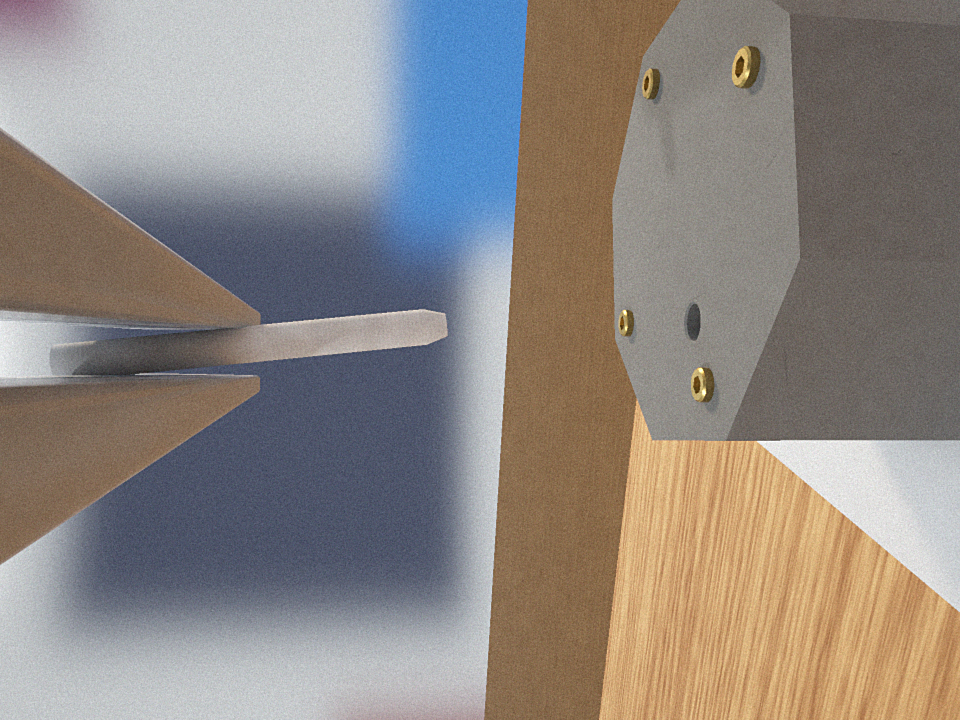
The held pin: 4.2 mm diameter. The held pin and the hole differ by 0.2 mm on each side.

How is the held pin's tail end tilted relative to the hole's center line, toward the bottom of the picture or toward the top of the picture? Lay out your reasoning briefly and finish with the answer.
Tip at (446, 324)
30 mm back along its center line: (187, 350)
If it were straight, that would be at (185, 320)
The difference has a component of 29.8 px toward the bottom of the picture
At about 8.7 px/mm, that's 29.8 / 8.7 = 3.4 mm
Its tail end leans asin(3.4 / 30) = 7° that way, so its tip points toward the top of the picture
Final answer: down
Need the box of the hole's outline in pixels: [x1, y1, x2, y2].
[685, 303, 699, 340]
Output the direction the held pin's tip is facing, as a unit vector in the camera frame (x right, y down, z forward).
[0.99, -0.10, 0.12]
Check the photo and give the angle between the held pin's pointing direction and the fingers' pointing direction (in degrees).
70°
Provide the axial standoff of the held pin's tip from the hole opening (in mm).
30.7 mm
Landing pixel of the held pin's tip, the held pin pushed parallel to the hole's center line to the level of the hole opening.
(692, 329)
